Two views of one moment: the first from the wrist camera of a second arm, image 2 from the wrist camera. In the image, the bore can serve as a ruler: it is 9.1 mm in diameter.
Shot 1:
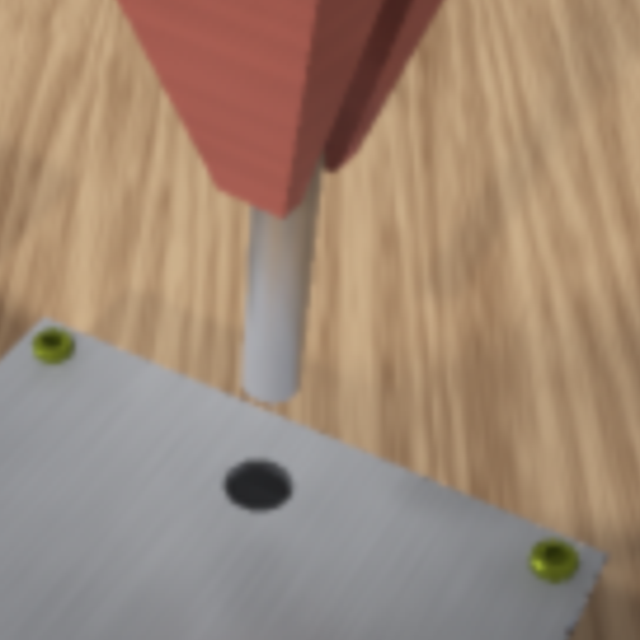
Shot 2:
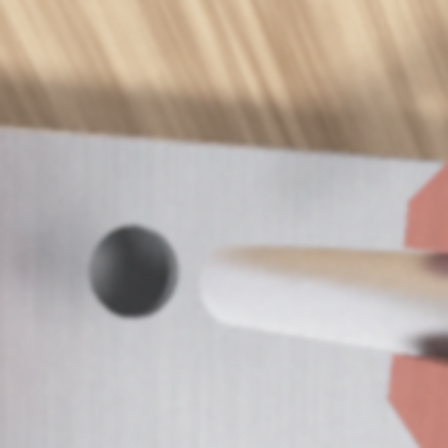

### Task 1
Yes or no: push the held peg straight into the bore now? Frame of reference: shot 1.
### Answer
Yes. It's lined up and straight, so slide it straight in.
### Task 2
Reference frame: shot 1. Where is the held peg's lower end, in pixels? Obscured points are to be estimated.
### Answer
(271, 382)
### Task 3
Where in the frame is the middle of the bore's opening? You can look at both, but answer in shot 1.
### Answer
(258, 485)
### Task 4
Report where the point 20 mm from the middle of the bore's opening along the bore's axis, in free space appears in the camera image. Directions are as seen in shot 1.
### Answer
(266, 370)
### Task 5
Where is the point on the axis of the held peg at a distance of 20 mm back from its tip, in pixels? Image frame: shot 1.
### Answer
(282, 239)
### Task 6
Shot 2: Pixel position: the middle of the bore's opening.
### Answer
(134, 272)
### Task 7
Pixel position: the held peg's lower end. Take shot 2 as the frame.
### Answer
(237, 283)
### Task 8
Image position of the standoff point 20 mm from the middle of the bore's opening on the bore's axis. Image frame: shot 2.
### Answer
(236, 282)
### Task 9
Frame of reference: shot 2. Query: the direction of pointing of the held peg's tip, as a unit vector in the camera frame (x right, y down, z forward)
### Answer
[-0.64, -0.08, 0.76]
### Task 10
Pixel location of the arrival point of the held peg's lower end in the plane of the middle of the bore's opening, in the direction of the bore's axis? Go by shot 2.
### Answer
(142, 273)
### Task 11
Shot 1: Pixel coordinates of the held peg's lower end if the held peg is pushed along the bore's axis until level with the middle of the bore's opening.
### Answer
(263, 488)
